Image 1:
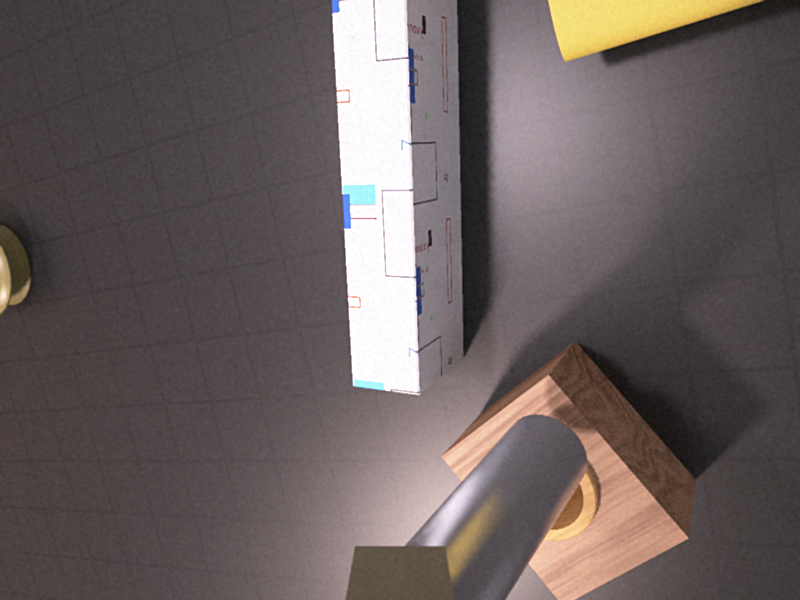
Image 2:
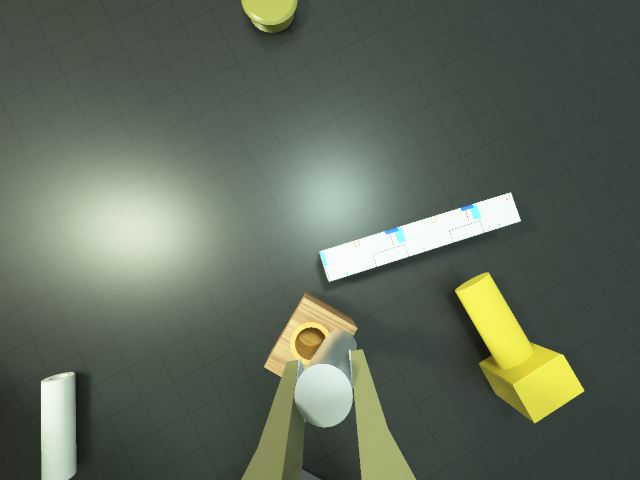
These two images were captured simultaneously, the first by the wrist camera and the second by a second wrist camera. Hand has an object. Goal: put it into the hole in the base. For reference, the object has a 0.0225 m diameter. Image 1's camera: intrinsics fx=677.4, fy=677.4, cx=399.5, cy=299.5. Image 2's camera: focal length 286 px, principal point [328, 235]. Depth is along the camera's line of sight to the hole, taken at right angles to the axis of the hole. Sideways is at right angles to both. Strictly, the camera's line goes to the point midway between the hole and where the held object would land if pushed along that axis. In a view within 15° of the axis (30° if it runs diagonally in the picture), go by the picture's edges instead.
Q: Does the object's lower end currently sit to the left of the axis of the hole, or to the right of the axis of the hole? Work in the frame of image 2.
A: right
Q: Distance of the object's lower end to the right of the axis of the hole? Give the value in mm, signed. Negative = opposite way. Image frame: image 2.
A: 20
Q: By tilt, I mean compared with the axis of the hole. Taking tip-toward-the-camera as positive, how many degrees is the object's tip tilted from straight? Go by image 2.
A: -6.2 degrees
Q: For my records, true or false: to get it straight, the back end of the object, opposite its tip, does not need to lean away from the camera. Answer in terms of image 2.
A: False
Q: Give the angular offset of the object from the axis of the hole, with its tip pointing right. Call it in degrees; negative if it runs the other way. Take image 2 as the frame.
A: 8.4
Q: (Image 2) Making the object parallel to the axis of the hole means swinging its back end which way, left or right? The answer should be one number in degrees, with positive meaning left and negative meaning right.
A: -8.4
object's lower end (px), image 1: [546, 452]
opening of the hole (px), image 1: [543, 493]
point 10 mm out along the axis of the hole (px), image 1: [534, 509]
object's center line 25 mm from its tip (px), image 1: [506, 504]
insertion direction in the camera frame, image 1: [0.44, -0.21, 0.87]
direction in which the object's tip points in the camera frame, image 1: [0.54, -0.32, 0.77]
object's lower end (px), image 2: [340, 346]
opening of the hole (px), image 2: [311, 343]
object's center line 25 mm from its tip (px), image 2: [337, 355]
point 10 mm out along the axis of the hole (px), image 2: [310, 347]
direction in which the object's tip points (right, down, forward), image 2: [0.11, 0.17, 0.98]
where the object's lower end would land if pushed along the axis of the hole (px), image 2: [338, 340]
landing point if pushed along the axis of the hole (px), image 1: [558, 432]
